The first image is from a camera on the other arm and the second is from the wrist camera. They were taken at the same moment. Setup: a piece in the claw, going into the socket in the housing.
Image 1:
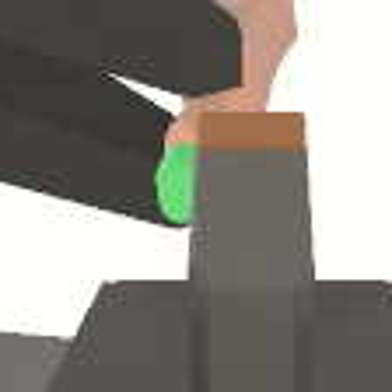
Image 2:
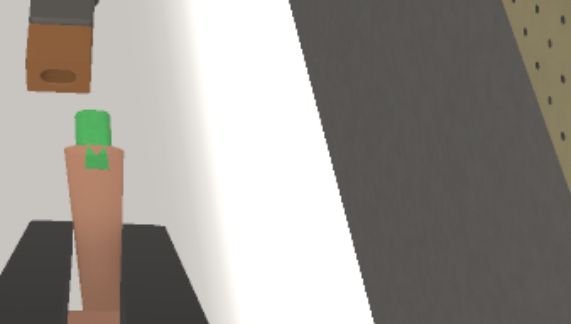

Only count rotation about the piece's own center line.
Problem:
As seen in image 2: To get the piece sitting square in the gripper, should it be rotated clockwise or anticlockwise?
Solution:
anticlockwise
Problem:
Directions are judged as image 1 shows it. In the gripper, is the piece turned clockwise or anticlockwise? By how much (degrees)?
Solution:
anticlockwise, 9.7°
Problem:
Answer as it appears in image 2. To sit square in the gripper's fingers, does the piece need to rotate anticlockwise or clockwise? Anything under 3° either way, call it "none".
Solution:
anticlockwise
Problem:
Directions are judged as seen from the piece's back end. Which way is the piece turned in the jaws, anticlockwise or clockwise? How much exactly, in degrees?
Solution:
clockwise, 9.7°
